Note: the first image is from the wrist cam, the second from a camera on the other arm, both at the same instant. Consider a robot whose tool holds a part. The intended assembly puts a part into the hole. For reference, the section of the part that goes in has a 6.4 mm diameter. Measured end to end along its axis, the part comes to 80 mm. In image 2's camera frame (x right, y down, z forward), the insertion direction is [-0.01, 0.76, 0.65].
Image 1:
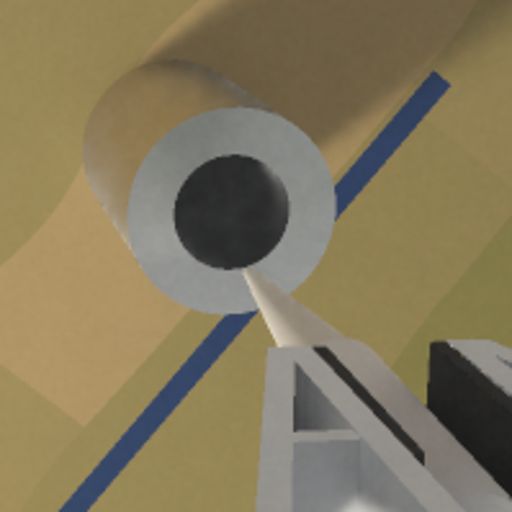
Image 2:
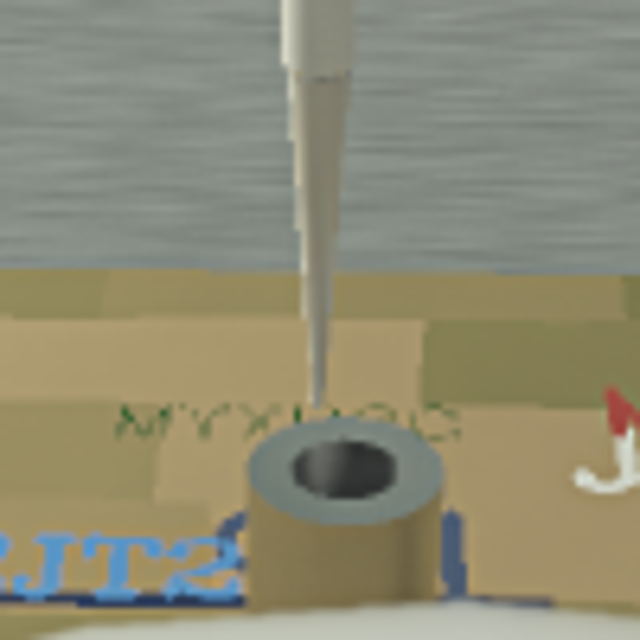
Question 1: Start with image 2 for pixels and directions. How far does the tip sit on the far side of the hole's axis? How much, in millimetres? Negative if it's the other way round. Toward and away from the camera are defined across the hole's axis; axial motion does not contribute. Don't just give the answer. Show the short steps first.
Image 2: tip at (317, 405), hole at (345, 469)
Image 1: tip at (249, 272), hole at (231, 212)
Let g be the gap along the axis, d the offset away from image 2's camera, and s the offset to the right in image 2
s ≈ -3.2 mm
In image 2 it looks 7.0 mm out along the axis: 0.84 g + 0.54 d = 7.0
In image 1 it looks 5.8 mm out along the axis: 0.27 g - 0.96 d - 0.1 s = 5.8
Solving: g = 10.2 mm, d = -2.8 mm
=> -2.8
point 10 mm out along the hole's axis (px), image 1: (250, 231)
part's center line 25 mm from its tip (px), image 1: (300, 334)
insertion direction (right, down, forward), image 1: [-0.05, -0.31, 0.95]
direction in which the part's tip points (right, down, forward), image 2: [0.00, 0.77, 0.64]
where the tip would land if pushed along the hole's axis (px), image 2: (316, 482)
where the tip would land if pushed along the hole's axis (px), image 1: (231, 251)

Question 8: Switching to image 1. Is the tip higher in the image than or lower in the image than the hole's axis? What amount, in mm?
lower, 4.3 mm

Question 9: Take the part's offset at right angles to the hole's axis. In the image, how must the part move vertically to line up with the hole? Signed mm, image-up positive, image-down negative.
+4.3 mm
